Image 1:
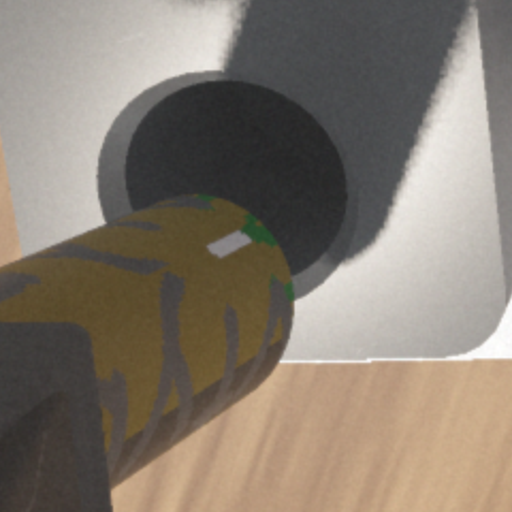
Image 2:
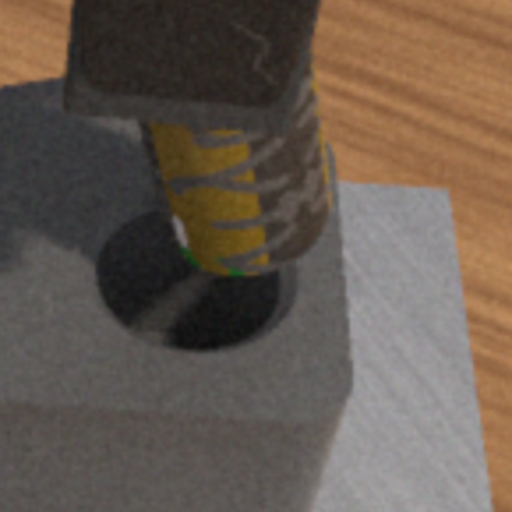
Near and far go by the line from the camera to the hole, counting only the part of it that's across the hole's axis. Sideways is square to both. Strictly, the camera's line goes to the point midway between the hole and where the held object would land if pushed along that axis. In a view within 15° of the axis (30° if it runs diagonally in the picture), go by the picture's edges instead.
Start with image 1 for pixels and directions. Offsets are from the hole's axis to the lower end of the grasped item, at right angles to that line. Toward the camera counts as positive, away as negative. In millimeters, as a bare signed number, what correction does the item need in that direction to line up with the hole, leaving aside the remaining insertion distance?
3

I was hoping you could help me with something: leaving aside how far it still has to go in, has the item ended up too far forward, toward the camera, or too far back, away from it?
back

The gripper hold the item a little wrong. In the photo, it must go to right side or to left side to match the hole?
Left side

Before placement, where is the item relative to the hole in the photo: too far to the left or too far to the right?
It's too far to the right.

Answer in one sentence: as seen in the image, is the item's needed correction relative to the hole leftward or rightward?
Its needed correction is leftward.

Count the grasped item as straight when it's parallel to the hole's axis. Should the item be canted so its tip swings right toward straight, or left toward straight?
Left

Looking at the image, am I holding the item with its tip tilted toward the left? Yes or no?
No

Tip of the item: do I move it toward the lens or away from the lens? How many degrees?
Toward the lens, 6.9°

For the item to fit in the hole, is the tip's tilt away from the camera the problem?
Yes

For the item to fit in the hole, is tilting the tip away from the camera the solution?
No
